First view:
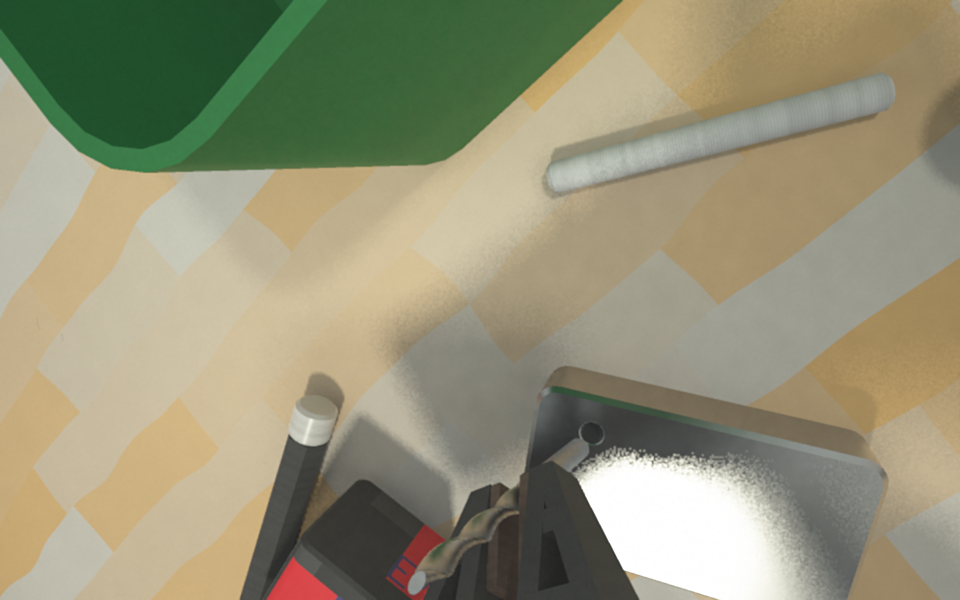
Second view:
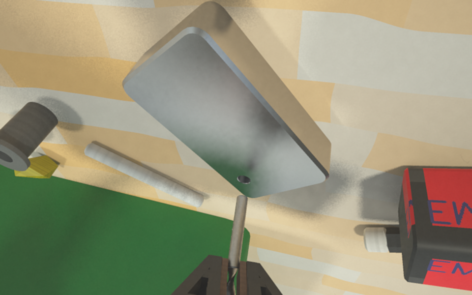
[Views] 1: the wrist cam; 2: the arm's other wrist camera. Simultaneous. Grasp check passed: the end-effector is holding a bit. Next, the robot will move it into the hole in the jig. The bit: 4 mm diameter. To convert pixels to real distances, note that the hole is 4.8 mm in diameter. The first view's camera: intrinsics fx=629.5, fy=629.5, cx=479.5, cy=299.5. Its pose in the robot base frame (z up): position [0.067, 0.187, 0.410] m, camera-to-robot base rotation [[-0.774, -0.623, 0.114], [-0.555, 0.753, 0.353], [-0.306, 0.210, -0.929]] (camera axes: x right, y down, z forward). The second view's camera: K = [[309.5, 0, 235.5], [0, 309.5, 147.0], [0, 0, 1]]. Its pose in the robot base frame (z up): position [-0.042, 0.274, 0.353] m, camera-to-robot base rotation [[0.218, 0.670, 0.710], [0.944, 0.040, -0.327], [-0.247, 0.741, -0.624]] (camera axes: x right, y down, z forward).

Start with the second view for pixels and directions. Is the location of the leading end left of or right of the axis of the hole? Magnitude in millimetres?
Right, 1.2 mm
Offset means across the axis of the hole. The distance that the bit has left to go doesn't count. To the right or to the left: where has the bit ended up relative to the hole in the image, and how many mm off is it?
To the right, 1.2 mm
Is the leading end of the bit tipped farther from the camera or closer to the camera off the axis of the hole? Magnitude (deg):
Closer, 11.3 degrees
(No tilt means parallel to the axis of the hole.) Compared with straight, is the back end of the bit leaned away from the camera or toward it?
Away from the camera
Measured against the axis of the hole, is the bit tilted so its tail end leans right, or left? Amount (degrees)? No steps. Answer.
Right, 7.5 degrees
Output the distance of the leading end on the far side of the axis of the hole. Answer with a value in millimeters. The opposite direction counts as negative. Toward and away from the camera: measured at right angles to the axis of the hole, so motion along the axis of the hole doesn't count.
0.6
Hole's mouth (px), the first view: (591, 433)
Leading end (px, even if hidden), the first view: (580, 447)
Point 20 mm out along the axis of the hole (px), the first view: (575, 480)
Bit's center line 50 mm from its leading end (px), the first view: (434, 568)
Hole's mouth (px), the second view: (244, 179)
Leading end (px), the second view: (242, 196)
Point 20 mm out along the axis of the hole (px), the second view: (229, 228)
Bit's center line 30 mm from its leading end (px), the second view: (230, 287)
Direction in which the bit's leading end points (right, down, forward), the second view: [0.14, -0.88, 0.46]
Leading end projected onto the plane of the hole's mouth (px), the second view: (246, 181)
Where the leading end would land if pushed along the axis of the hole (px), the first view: (585, 433)
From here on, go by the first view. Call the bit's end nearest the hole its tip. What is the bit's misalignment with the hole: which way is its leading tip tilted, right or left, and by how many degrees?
Right, 13.5 degrees
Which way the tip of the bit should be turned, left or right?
It should be turned to the left.
